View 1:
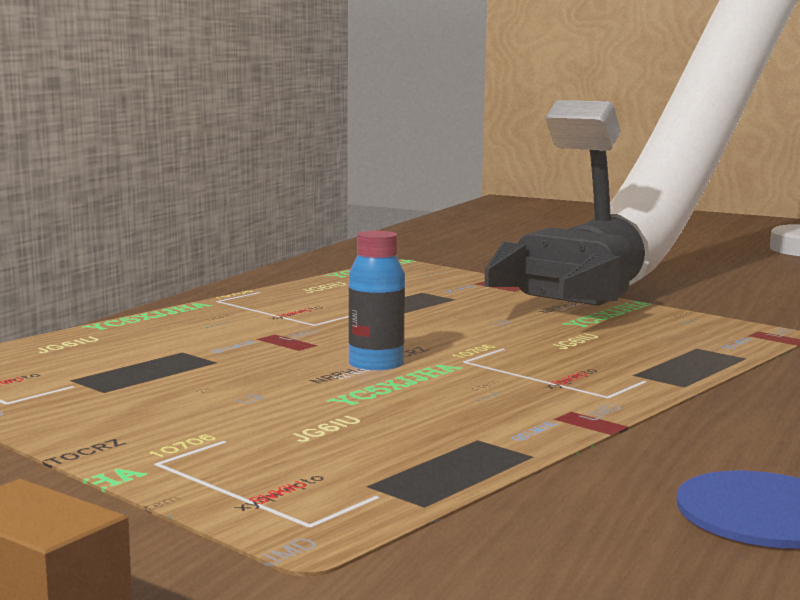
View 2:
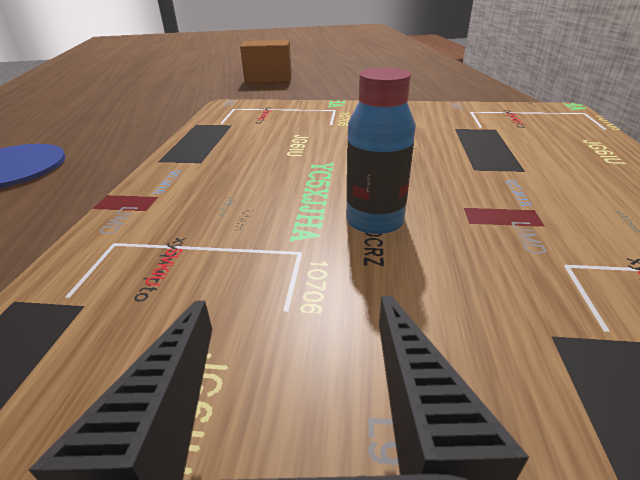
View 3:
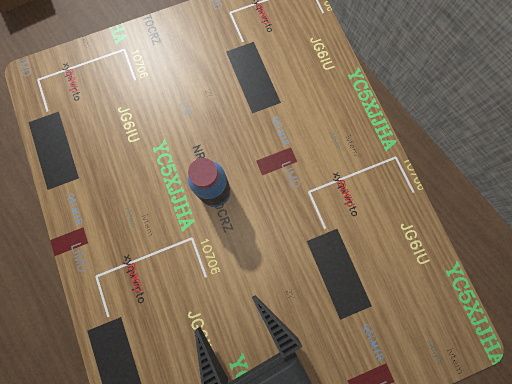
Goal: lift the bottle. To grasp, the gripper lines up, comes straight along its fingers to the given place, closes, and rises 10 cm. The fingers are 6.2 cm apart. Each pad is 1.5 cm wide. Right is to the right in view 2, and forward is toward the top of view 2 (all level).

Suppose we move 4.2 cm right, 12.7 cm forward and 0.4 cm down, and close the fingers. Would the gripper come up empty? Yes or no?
No

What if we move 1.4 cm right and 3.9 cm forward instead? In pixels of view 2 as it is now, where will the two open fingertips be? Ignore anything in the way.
(260, 250) and (401, 246)

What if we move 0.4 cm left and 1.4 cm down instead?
(206, 341) and (368, 337)

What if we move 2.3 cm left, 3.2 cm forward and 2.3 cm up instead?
(158, 215) and (316, 211)

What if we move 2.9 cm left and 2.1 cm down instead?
(144, 354) and (301, 350)

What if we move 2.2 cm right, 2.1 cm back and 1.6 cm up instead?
(256, 326) and (465, 321)

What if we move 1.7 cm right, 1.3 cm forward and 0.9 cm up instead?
(258, 271) and (423, 267)

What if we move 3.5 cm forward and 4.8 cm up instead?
(206, 153) and (376, 148)

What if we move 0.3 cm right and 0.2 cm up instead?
(217, 310) and (390, 305)
